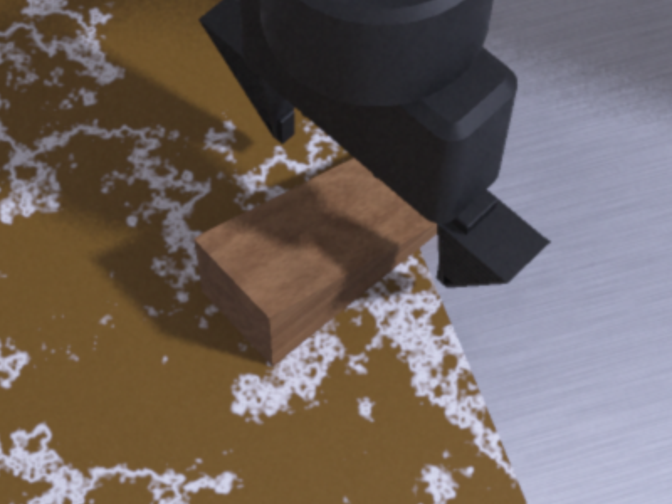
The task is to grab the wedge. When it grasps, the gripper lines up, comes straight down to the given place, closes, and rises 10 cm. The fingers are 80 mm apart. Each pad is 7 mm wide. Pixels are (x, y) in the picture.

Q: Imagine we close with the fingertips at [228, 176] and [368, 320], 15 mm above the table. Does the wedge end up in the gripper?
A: Yes
